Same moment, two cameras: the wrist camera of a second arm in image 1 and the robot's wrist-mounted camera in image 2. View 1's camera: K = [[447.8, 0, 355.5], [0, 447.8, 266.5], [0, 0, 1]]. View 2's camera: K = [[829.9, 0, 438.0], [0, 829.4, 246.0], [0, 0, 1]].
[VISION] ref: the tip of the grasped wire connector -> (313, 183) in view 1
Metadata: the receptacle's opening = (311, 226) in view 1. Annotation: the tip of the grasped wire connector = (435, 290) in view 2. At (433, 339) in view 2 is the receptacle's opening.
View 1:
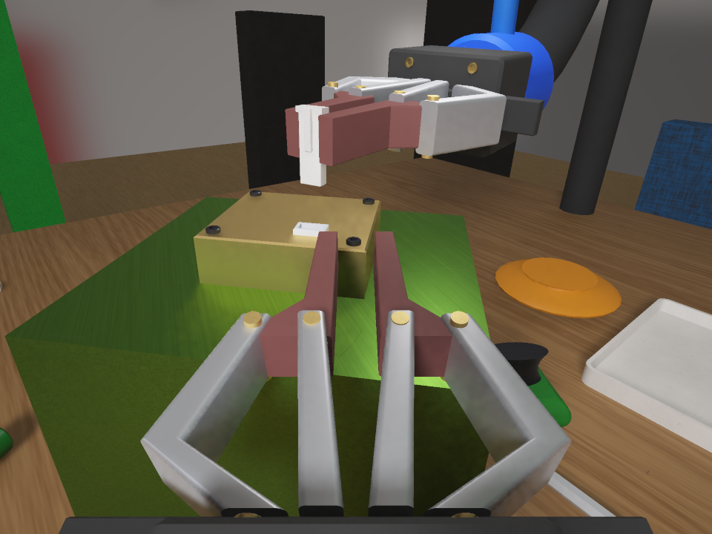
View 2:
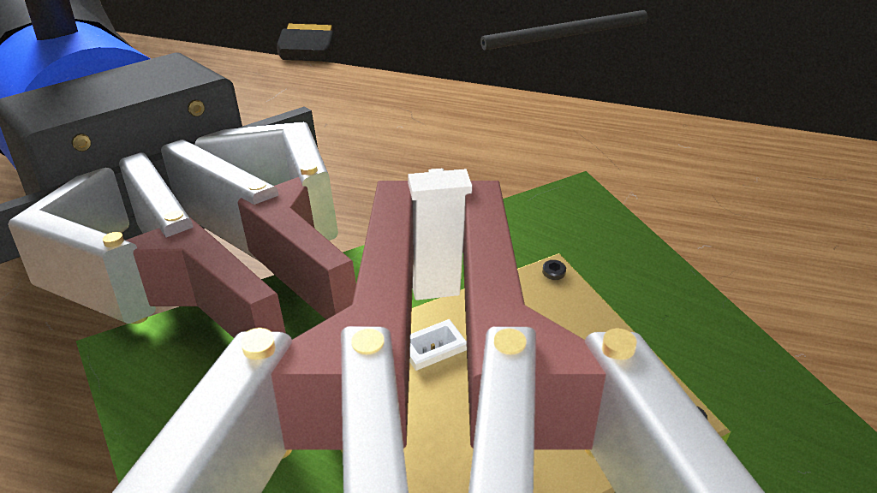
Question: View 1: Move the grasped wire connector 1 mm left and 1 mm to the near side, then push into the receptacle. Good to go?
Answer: No. Roll the grasped wire connector 18.6° counterclockwise, as seen from its top. Then make that move, and guide it straight in.

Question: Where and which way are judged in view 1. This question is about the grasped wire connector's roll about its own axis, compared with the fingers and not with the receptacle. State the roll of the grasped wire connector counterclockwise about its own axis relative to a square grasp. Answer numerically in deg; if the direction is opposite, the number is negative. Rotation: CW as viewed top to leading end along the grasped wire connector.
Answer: 10.3

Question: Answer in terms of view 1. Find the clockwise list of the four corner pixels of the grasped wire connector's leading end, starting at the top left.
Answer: (299, 183), (306, 180), (326, 184), (320, 187)

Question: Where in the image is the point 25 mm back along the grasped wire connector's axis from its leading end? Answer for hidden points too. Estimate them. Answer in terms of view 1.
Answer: (312, 113)

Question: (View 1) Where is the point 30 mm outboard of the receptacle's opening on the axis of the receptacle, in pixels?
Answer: (309, 148)

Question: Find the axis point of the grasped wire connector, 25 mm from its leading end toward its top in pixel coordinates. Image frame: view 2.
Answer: (439, 191)

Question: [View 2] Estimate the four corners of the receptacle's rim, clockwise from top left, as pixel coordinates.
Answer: (408, 339), (446, 325), (457, 339), (419, 355)

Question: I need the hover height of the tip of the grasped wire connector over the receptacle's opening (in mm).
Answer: 17 mm

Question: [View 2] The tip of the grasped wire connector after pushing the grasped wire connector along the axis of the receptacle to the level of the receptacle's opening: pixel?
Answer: (433, 346)

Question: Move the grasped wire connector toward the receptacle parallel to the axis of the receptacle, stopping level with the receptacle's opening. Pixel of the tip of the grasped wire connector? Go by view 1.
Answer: (313, 225)
